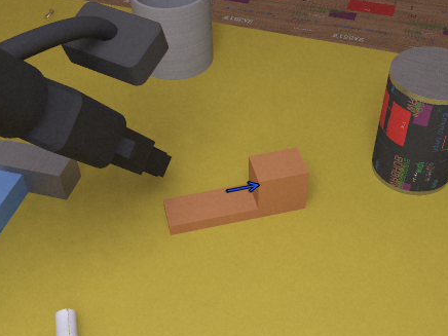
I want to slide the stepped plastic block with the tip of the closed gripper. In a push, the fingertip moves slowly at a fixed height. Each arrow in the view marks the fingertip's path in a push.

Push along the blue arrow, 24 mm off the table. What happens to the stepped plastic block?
It slides along with almost no turn.
